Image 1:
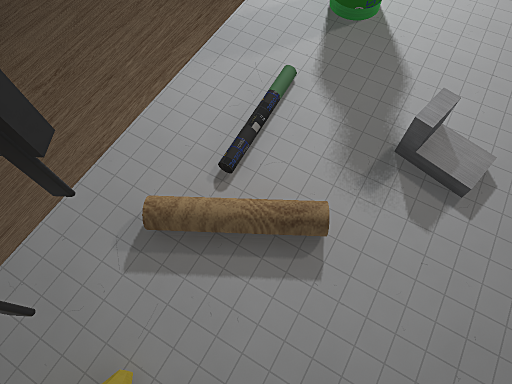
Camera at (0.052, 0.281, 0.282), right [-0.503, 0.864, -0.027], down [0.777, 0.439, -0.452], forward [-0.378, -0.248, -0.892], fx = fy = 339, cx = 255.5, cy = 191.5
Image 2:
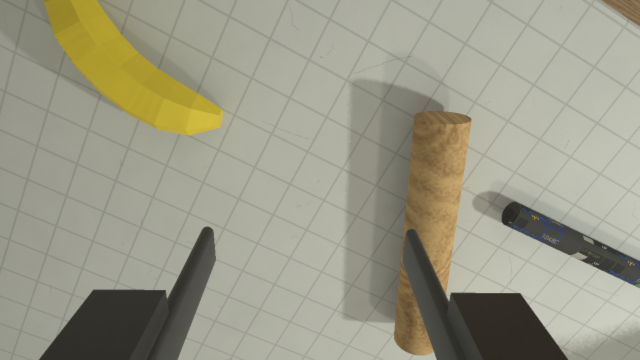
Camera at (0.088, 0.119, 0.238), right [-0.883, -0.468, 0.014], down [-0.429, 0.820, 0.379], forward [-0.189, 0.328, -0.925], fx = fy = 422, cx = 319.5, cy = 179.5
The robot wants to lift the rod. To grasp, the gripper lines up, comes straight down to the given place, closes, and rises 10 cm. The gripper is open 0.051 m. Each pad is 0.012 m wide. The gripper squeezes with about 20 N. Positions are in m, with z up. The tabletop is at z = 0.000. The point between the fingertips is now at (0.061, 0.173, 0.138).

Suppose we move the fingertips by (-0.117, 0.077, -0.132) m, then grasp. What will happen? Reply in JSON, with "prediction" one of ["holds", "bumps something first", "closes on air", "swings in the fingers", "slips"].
{"prediction": "holds"}
